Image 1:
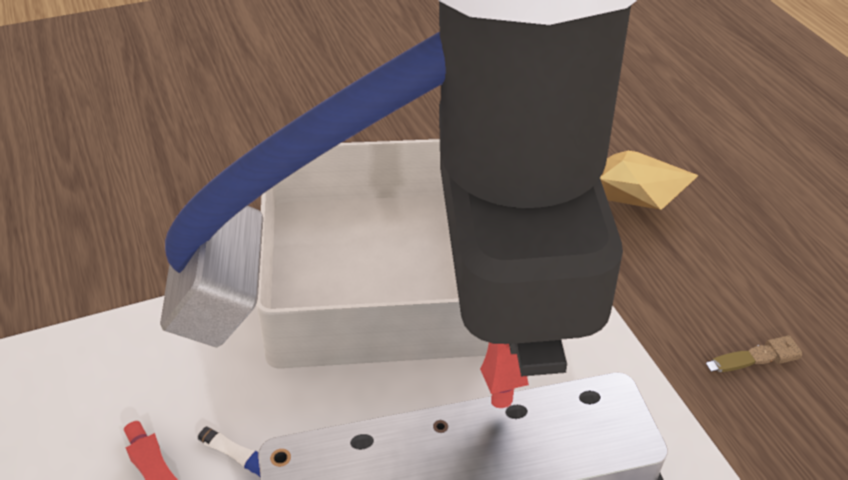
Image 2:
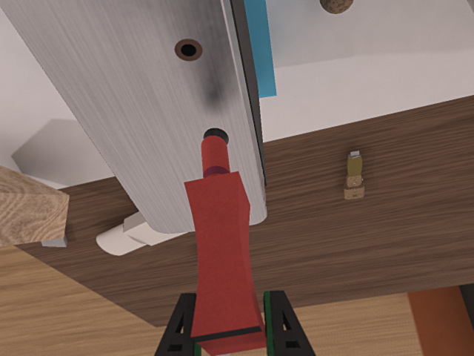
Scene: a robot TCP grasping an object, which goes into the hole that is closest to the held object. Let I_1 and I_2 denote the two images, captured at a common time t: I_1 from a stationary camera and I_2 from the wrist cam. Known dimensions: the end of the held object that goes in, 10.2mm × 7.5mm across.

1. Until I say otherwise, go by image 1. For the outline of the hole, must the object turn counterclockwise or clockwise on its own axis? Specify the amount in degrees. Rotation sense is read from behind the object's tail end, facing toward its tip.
2° clockwise
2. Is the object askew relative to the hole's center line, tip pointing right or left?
Right
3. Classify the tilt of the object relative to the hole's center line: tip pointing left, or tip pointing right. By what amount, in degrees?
2° right
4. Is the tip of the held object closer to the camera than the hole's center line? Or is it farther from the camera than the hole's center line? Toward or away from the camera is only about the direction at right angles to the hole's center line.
Closer
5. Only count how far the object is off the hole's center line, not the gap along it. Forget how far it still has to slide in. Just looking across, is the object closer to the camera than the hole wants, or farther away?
closer
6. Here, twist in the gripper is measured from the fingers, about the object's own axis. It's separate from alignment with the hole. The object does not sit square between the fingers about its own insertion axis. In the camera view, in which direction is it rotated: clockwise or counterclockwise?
Counterclockwise
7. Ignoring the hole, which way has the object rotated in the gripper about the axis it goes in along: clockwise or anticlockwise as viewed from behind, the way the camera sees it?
anticlockwise
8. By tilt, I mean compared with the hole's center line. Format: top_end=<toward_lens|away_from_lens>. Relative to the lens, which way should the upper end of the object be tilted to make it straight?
top_end=toward_lens
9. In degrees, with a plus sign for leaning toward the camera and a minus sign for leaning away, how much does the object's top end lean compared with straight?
-4°
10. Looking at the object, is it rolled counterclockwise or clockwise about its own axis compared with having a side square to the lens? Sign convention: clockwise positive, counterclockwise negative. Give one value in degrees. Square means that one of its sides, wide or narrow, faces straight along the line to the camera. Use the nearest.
-24
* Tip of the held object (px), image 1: [501, 401]
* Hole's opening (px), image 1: [516, 411]
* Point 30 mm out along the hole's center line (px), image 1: [523, 371]
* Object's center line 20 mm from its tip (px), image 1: [504, 372]
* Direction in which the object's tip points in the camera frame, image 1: [-0.01, 0.76, 0.65]
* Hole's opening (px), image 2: [216, 138]
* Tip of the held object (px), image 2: [214, 146]
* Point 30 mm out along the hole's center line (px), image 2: [217, 222]
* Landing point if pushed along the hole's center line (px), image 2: [213, 122]
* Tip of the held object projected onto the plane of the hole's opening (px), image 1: [500, 413]
